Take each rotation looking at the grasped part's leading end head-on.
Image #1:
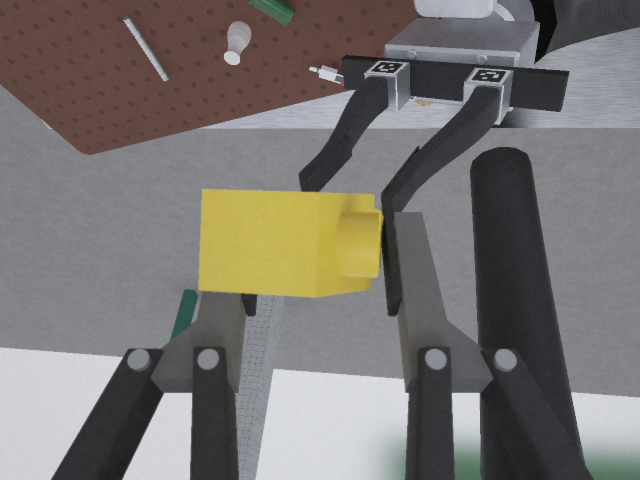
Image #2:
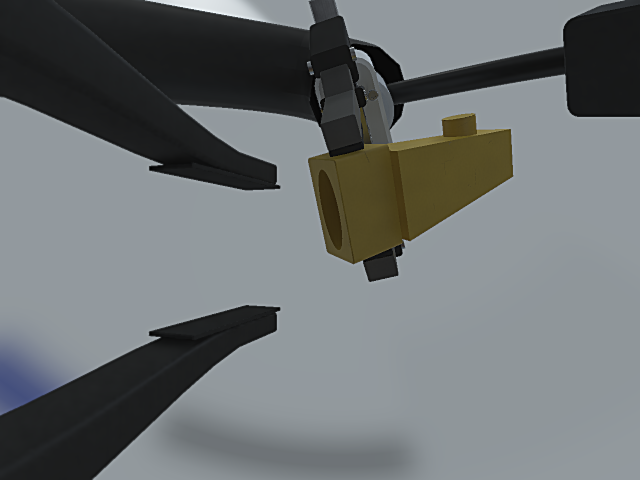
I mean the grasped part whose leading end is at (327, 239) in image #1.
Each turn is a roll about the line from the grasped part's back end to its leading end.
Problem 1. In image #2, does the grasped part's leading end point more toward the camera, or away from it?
Toward
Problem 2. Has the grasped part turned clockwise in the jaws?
No
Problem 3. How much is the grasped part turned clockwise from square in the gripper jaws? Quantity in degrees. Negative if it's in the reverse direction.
-2
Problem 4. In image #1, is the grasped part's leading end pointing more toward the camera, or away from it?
Away
